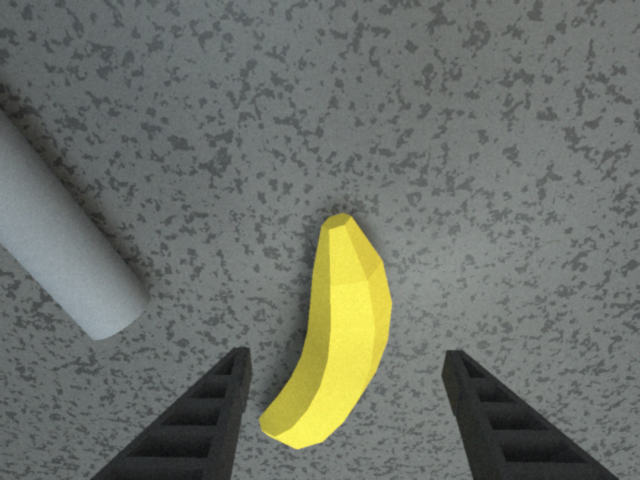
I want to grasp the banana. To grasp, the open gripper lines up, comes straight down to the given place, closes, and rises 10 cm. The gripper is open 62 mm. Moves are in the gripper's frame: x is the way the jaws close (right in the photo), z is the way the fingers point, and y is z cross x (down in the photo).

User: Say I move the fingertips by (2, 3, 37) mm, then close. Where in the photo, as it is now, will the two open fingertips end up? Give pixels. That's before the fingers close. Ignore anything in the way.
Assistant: (269, 296) and (423, 298)

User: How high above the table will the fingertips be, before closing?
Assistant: 9 mm

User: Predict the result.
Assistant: It's held firmly, and lifts cleanly.

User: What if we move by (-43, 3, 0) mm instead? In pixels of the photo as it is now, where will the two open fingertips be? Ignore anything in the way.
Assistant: (119, 365) and (309, 367)

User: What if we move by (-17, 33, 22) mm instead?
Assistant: (223, 379) and (375, 381)

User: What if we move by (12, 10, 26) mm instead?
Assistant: (294, 330) and (454, 332)
